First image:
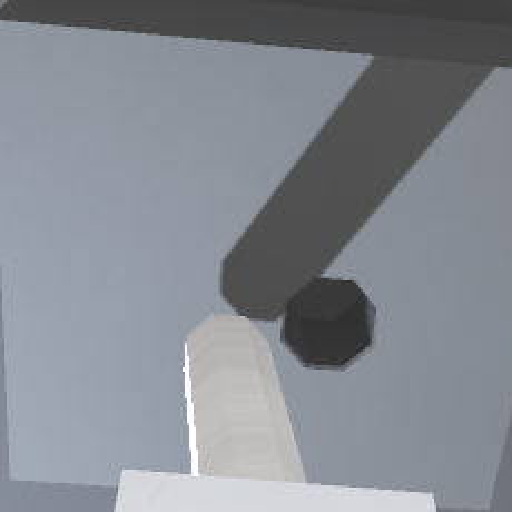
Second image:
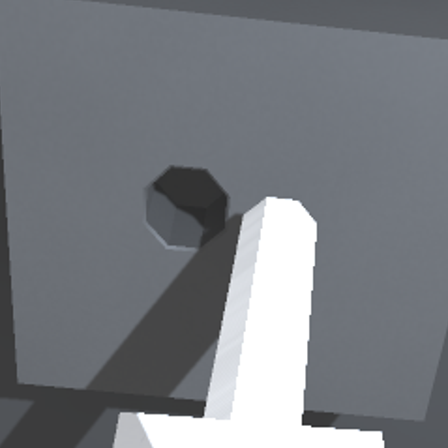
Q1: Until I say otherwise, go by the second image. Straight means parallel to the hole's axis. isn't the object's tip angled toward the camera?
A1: yes
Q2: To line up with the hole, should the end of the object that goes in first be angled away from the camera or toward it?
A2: away
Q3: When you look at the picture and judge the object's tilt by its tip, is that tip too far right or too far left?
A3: The tip is too far right.
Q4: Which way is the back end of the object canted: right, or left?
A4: It's canted left.
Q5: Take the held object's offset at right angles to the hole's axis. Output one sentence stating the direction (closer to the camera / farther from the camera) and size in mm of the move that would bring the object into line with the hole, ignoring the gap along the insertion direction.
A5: Move it 2 mm farther from the camera.
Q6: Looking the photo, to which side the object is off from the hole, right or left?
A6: Right
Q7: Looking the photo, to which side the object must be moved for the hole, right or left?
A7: Left
